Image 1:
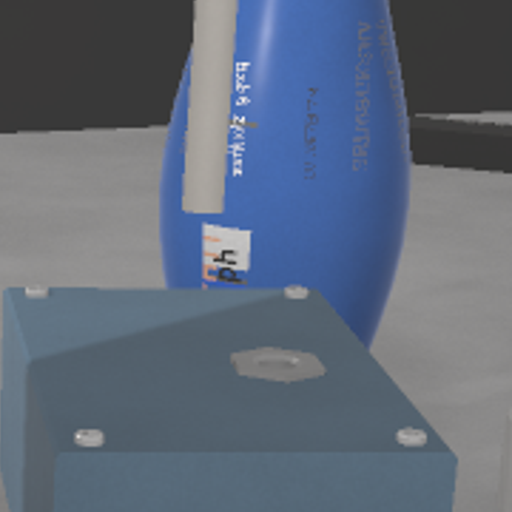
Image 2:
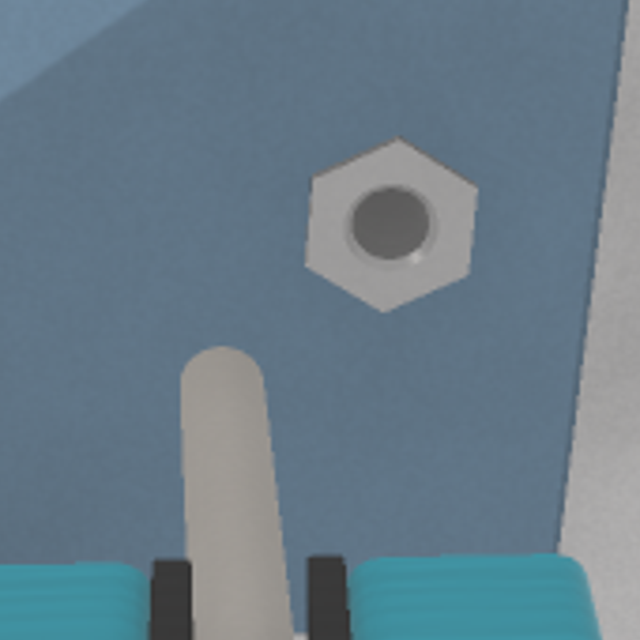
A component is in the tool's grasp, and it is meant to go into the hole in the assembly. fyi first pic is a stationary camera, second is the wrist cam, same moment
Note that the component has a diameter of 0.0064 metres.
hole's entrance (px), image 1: (277, 361)
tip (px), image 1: (202, 210)
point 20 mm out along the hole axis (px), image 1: (286, 240)
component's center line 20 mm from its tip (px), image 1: (211, 80)
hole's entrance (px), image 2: (391, 227)
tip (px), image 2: (221, 385)
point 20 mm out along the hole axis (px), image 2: (406, 335)
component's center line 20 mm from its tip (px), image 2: (230, 499)
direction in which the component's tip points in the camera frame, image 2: [-0.05, -0.30, 0.95]
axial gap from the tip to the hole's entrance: 25.3 mm
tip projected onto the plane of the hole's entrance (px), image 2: (221, 245)
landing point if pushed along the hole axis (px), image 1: (193, 365)
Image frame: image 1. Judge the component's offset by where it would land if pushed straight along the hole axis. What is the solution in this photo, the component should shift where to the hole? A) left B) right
B
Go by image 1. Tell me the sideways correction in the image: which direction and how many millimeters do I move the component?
Right, 13.4 mm
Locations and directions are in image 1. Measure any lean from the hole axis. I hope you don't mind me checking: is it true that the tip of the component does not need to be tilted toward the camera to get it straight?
Yes
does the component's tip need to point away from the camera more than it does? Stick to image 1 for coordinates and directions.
yes
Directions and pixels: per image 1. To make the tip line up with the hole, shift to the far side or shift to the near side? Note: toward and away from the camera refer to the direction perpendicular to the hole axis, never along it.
far side
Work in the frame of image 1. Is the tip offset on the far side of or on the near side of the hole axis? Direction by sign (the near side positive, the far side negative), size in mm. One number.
5.3
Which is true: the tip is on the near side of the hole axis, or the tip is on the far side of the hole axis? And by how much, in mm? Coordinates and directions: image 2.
far side, 0.5 mm
